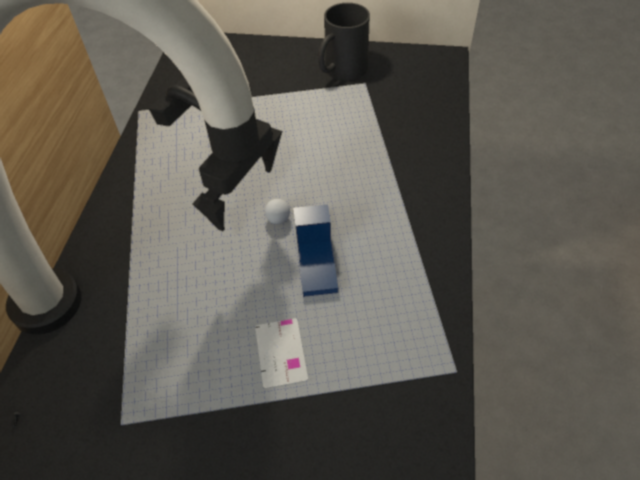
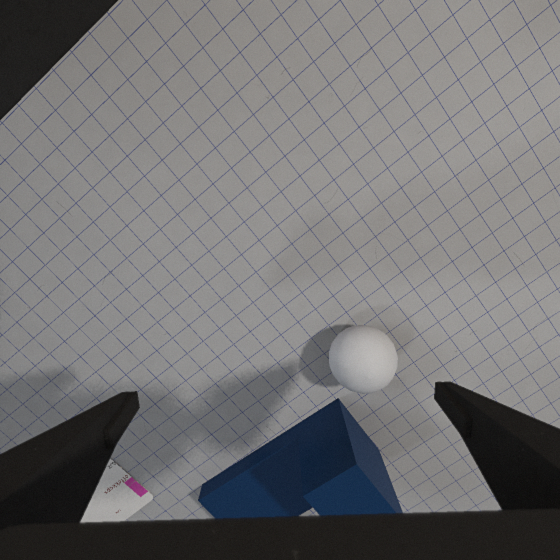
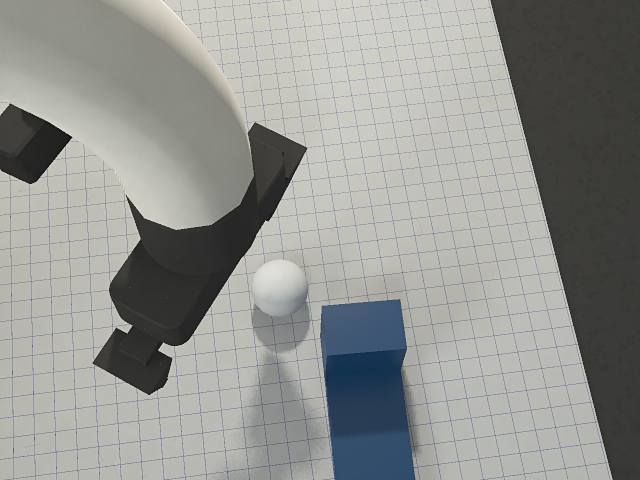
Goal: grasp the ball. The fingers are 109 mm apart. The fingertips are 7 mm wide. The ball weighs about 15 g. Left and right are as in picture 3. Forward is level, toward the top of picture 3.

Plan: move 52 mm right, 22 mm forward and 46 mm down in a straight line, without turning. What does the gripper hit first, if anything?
Nothing
